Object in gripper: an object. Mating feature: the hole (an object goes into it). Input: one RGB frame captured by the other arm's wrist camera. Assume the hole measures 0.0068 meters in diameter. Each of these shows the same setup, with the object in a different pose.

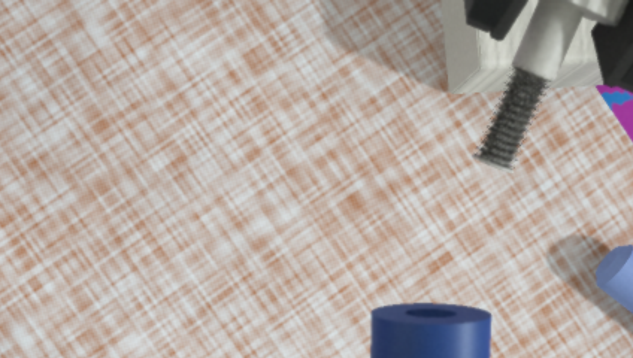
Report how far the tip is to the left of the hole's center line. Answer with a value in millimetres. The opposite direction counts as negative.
-7
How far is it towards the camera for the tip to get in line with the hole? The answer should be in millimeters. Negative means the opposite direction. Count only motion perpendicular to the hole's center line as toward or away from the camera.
3
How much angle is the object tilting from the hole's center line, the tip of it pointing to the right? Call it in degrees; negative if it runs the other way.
-21
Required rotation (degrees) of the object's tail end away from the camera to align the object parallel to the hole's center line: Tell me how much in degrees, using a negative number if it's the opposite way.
0
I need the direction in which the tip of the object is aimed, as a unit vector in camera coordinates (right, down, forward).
[-0.36, 0.90, 0.26]

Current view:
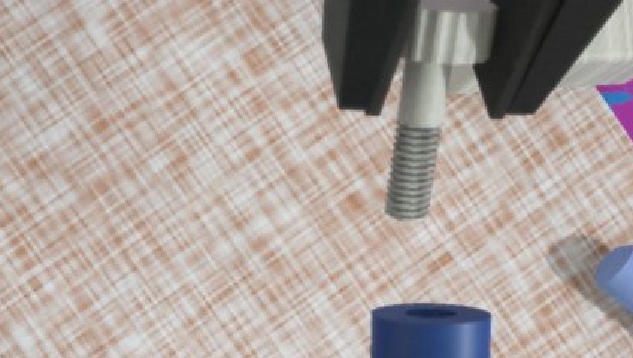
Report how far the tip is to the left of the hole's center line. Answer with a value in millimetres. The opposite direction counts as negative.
4
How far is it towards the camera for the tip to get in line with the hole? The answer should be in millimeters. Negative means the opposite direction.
1
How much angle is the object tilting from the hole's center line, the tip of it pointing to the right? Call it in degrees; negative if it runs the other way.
-7
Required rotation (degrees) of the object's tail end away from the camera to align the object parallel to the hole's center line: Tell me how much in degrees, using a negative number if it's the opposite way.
14
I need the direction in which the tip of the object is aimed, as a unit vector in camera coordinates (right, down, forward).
[-0.09, 0.89, 0.46]

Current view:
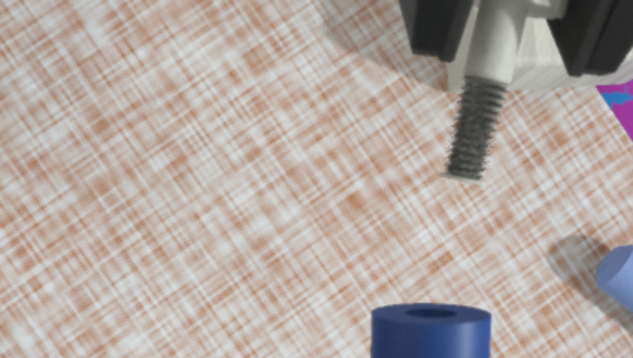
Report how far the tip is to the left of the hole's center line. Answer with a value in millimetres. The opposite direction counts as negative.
-3
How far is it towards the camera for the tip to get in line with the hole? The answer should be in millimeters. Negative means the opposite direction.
-6
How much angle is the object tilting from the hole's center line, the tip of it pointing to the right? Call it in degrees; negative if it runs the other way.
-12
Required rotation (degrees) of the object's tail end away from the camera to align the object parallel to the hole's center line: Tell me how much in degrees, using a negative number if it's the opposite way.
-4
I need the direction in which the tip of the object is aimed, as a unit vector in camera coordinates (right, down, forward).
[-0.21, 0.96, 0.18]

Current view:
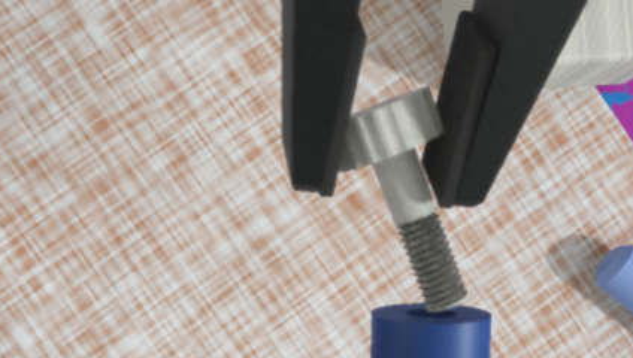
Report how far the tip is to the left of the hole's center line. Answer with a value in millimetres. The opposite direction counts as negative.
-2
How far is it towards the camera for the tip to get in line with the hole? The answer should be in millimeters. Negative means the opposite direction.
1
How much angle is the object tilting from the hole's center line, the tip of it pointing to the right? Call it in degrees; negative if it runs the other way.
21
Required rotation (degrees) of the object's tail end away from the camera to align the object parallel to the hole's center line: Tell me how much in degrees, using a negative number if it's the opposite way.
4
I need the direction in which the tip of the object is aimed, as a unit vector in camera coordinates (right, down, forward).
[0.37, 0.91, 0.21]

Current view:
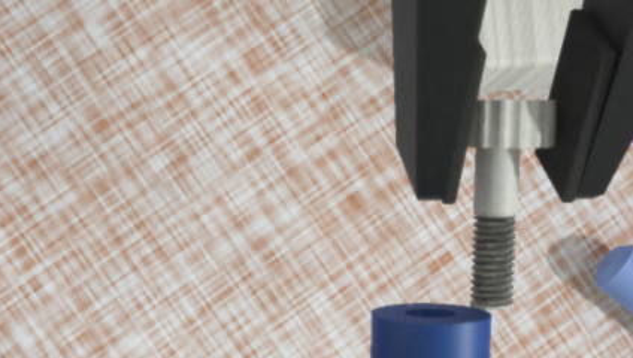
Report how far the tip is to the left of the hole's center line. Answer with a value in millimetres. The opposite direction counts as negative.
-8
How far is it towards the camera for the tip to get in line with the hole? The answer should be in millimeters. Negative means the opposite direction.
6
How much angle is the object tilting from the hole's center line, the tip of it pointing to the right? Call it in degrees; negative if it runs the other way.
0
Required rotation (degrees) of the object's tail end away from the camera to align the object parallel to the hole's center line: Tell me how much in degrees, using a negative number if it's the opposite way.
0
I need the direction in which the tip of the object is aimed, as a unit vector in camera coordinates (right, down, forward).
[0.00, 0.98, 0.21]

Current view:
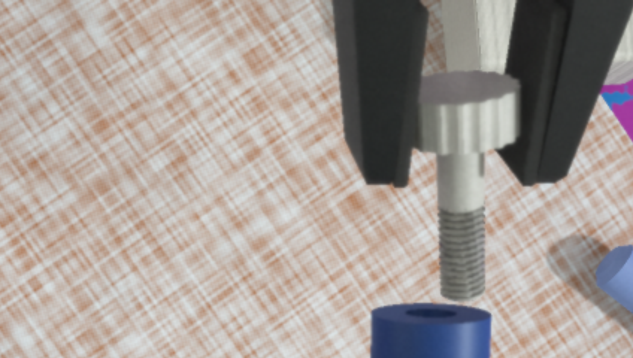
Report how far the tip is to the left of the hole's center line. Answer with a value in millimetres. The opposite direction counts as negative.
-4
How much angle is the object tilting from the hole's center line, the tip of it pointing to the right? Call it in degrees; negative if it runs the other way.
3
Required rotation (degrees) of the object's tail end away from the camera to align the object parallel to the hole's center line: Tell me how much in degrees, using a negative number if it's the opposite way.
17
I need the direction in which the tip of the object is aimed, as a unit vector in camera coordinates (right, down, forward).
[0.10, 0.87, 0.47]

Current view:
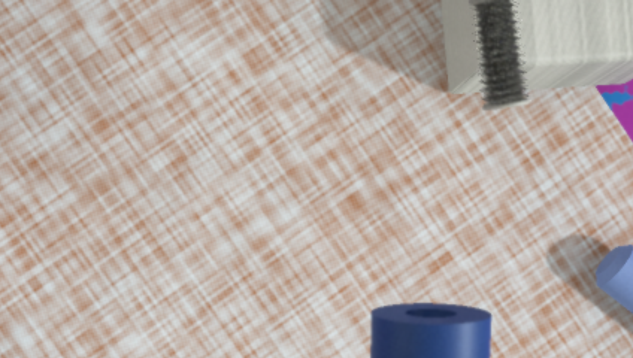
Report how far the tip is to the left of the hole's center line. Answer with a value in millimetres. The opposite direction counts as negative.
-8
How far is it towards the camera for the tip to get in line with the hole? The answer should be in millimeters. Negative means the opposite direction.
-6
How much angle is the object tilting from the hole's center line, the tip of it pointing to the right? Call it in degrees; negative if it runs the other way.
9
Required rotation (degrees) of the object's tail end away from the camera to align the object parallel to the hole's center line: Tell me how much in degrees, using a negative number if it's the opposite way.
3
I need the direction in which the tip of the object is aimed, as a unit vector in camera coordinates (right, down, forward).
[0.17, 0.96, 0.23]

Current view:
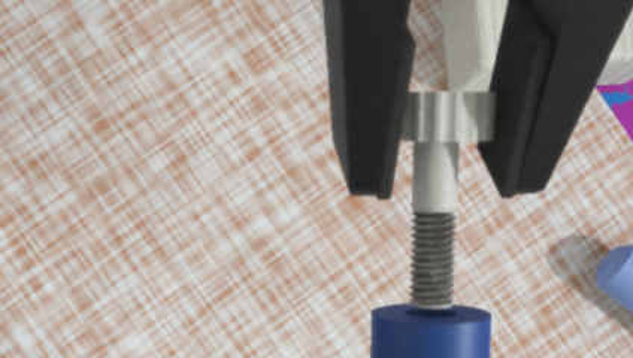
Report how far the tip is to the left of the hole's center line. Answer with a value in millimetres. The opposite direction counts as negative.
0
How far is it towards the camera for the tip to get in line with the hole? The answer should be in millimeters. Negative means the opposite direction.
0
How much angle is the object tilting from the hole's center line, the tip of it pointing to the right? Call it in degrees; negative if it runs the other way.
0
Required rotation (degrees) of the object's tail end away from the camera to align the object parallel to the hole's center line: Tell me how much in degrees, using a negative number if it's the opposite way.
0
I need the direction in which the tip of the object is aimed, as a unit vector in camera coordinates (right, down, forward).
[0.00, 0.98, 0.21]
